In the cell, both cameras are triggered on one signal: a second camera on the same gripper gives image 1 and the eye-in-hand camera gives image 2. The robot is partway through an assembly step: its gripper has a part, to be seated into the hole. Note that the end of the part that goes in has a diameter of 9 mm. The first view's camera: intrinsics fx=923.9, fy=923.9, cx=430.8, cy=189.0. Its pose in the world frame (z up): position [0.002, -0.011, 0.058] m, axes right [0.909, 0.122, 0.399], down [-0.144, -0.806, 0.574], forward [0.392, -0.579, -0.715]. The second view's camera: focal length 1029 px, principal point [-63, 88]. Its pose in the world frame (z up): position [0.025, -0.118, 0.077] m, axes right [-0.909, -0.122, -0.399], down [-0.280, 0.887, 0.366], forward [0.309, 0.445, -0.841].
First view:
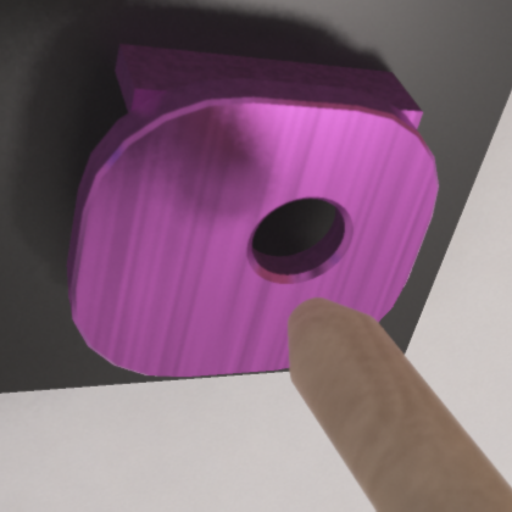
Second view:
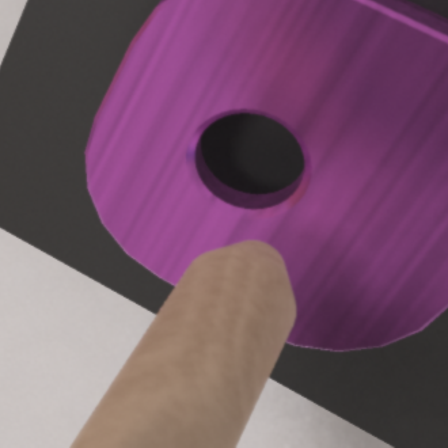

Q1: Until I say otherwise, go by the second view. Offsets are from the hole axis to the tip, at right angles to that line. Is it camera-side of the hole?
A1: No.
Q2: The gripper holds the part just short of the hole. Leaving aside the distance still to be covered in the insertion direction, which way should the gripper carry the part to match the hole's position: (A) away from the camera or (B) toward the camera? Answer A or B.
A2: B
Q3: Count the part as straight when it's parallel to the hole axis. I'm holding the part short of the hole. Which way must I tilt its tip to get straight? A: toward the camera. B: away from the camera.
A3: B
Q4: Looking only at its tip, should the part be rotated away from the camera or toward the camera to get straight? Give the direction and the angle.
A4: Away from the camera, 4°
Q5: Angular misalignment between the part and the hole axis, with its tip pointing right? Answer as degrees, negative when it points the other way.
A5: 8
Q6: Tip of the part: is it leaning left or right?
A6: Right.
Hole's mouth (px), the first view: [301, 241]
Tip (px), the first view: [310, 317]
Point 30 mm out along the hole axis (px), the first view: [412, 470]
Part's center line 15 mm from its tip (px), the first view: [391, 429]
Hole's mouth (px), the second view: [247, 164]
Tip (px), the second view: [257, 263]
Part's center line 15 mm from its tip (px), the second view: [198, 369]
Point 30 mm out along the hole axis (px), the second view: [184, 349]
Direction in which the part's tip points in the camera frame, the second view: [0.52, -0.38, 0.76]
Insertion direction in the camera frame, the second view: [0.40, -0.37, 0.84]
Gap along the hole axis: 13.0 mm
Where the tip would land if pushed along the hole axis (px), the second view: [276, 193]
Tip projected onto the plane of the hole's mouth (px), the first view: [271, 231]
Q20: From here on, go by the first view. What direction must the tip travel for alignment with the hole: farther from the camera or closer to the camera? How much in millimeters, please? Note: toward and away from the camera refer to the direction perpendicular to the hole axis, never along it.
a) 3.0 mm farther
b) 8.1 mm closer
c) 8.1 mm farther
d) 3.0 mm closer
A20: a
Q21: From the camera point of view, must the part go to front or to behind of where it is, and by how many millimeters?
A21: To behind, 3.0 mm
